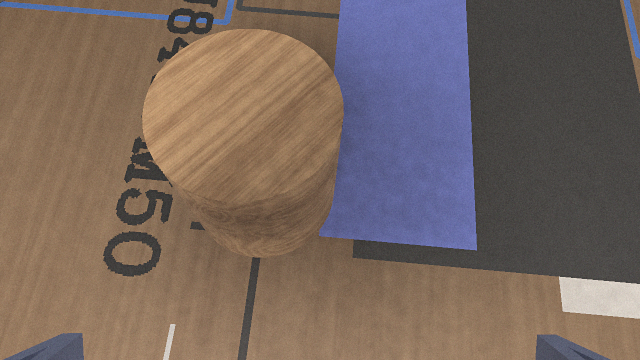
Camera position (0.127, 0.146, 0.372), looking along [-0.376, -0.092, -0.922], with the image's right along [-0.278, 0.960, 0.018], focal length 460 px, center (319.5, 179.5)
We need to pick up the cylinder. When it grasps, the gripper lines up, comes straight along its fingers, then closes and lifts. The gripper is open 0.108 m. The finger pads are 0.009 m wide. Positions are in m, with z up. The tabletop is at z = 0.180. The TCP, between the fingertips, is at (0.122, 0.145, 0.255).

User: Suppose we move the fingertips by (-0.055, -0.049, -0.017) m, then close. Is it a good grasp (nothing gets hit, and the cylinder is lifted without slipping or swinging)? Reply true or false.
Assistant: true

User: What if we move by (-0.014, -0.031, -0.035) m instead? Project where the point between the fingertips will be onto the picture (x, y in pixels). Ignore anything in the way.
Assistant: (231, 284)

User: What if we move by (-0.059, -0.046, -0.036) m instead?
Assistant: (235, 155)

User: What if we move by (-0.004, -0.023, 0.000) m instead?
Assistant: (225, 304)

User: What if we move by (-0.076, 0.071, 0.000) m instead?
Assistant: (624, 153)

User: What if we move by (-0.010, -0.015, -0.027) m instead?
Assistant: (272, 306)

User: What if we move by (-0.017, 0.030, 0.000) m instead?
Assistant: (448, 316)
